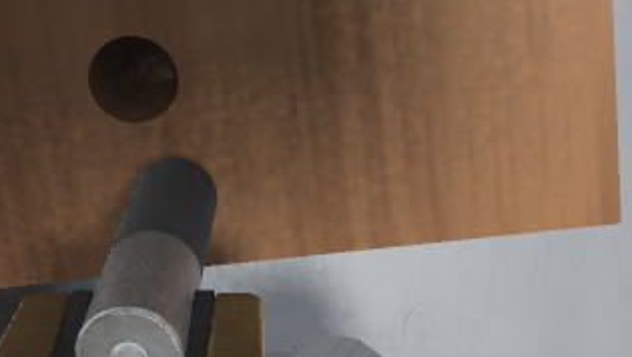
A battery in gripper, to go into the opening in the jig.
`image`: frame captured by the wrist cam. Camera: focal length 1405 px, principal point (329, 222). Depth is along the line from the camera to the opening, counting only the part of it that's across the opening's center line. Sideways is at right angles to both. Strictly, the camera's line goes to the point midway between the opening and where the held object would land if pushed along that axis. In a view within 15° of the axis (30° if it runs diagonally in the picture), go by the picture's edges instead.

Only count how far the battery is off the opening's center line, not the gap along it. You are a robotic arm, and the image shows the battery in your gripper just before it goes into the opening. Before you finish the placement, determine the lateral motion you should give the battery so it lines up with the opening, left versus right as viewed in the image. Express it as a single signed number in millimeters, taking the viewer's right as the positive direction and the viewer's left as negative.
-9.8 mm
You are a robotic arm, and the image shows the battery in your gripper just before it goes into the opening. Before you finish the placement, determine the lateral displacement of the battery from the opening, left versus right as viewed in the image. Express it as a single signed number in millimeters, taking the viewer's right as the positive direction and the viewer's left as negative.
+9.8 mm
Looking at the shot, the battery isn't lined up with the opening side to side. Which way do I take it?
Left
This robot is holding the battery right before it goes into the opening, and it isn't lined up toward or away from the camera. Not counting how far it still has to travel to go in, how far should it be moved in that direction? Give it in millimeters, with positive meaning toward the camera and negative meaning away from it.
+11.2 mm
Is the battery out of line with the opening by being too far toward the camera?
No
